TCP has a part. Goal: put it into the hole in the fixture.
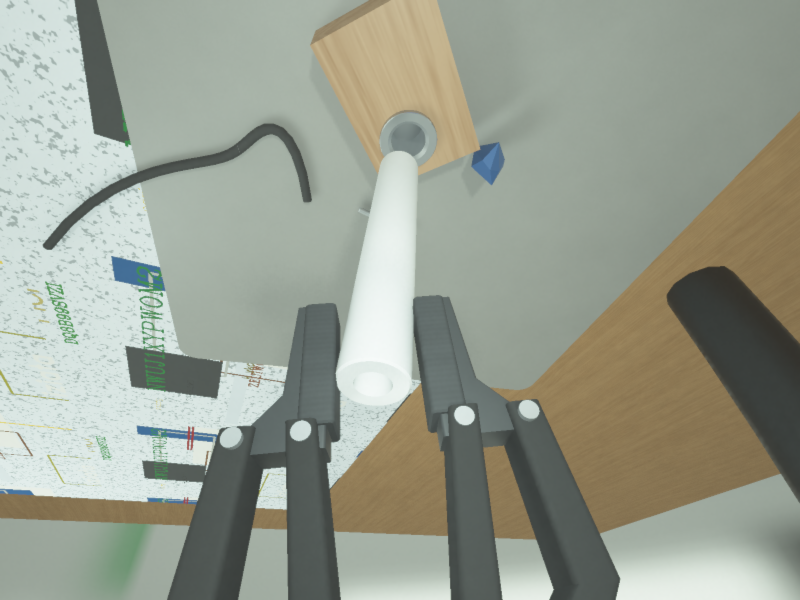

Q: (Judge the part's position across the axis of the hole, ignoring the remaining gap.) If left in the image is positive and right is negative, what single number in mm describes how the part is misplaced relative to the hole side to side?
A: +7.2 mm
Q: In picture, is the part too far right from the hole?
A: No
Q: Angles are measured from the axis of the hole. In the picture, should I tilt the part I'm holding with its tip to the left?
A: Yes
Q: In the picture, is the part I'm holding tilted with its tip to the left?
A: No
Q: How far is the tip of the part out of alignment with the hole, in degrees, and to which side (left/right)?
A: 5 degrees, right
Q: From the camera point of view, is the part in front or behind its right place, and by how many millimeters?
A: In front, 4.7 mm
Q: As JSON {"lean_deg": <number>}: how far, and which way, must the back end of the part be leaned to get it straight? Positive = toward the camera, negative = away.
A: {"lean_deg": -7}
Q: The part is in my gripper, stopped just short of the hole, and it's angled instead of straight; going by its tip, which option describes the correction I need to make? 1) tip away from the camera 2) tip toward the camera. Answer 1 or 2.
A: 2
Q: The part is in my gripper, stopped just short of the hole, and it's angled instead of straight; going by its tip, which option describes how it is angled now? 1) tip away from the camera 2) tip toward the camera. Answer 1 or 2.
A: 1
